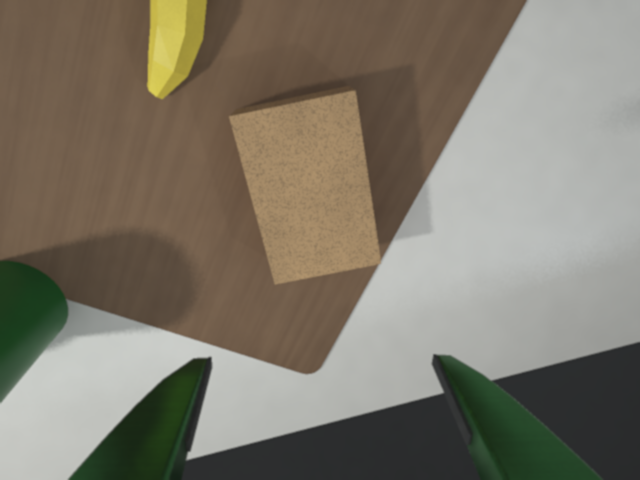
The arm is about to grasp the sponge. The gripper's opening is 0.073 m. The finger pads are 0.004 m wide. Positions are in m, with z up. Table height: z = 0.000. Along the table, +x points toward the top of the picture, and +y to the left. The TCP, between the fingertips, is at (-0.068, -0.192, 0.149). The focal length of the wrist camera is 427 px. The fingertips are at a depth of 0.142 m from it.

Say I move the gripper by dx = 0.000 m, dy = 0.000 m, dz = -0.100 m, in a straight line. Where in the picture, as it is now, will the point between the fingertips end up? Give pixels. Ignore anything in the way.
(312, 238)

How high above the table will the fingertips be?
0.049 m

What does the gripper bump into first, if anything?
Nothing

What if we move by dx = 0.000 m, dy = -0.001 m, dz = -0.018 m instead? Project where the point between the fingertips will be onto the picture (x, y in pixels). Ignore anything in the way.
(324, 328)

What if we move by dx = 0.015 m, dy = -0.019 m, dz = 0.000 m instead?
(384, 319)

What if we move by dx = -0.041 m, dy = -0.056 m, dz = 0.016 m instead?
(487, 479)

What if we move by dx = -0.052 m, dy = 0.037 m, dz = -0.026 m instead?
(235, 419)

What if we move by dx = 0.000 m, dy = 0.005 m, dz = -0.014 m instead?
(307, 334)

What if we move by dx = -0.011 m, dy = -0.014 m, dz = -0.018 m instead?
(358, 349)

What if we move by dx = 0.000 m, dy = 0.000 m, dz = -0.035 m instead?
(318, 303)

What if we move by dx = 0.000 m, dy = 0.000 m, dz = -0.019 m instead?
(320, 325)
